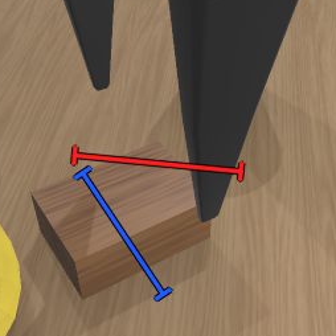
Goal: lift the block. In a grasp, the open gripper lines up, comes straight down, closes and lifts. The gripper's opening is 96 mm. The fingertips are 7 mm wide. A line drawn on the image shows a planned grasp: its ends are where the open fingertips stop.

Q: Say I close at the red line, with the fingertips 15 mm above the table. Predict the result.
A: It slips out as the fingers close.
